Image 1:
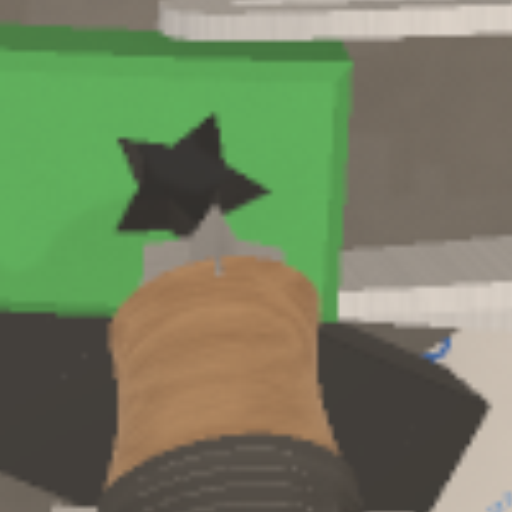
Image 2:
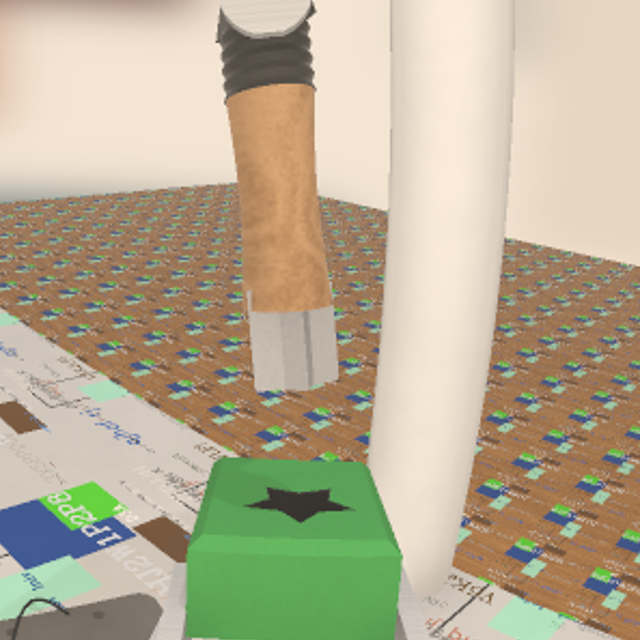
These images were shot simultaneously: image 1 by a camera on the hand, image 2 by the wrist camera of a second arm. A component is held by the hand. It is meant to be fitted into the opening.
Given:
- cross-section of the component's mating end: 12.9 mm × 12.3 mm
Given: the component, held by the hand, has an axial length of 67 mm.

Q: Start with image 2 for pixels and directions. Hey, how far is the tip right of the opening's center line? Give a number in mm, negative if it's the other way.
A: -1.8
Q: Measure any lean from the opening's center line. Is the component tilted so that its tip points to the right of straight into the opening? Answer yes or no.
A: yes
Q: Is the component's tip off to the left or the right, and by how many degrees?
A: The right, 7°
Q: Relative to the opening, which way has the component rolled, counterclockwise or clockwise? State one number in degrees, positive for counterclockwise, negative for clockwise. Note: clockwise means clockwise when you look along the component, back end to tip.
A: 18
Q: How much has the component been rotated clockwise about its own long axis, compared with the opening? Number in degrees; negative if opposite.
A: -18
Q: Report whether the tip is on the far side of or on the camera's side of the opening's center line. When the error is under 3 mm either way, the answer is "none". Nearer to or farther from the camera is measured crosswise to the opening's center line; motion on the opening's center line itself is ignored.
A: none
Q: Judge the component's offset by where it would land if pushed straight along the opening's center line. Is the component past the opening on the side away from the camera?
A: No
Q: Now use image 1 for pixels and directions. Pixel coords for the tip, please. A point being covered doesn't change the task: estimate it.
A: (211, 265)
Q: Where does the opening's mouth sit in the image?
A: (185, 188)
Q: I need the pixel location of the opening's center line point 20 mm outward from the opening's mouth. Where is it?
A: (187, 247)
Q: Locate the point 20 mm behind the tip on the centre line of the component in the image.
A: (216, 365)
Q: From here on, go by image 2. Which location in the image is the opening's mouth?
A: (299, 502)
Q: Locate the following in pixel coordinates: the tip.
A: (293, 384)
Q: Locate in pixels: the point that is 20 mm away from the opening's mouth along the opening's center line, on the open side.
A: (305, 379)
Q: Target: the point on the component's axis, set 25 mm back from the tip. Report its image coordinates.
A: (279, 216)
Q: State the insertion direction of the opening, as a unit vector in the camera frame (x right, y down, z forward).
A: [-0.04, 0.99, -0.12]
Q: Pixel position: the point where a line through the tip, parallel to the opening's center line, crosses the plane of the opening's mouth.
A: (287, 507)
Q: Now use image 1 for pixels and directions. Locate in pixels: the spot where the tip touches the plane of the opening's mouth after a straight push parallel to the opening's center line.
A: (207, 206)
